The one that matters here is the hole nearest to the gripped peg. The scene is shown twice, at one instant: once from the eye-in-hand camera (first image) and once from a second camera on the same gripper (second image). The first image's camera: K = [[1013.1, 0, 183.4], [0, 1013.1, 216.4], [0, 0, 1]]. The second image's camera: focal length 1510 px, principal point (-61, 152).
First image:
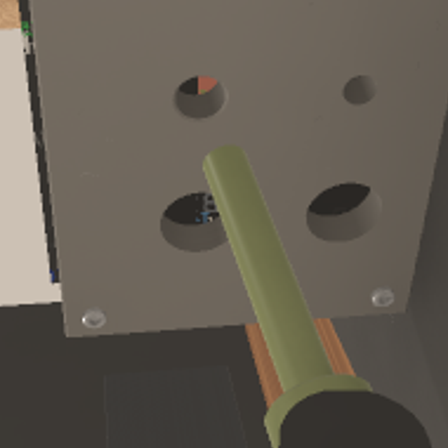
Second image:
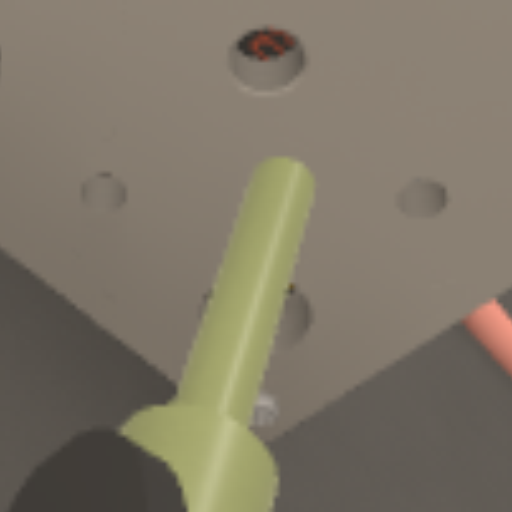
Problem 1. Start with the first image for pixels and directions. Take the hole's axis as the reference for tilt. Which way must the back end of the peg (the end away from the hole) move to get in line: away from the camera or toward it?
Toward it
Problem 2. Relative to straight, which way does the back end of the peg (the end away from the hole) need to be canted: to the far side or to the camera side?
Camera side
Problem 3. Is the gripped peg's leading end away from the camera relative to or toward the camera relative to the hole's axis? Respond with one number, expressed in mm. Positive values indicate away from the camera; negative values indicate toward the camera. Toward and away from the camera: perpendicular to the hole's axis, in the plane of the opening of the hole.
-2
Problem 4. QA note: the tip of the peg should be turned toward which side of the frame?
Right
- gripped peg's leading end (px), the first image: (224, 161)
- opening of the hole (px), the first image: (200, 99)
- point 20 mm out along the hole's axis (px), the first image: (217, 179)
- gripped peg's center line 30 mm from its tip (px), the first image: (292, 339)
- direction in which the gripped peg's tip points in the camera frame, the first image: [-0.24, -0.74, 0.63]
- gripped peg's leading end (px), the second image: (283, 184)
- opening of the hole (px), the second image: (267, 62)
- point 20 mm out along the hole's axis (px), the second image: (275, 169)
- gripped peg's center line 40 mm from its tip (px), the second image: (192, 473)
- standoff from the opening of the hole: 19 mm
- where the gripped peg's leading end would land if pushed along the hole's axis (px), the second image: (274, 82)
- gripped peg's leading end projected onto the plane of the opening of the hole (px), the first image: (207, 85)
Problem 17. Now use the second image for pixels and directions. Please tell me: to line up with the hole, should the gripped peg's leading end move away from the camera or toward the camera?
toward
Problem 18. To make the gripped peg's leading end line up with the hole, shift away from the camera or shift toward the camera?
toward
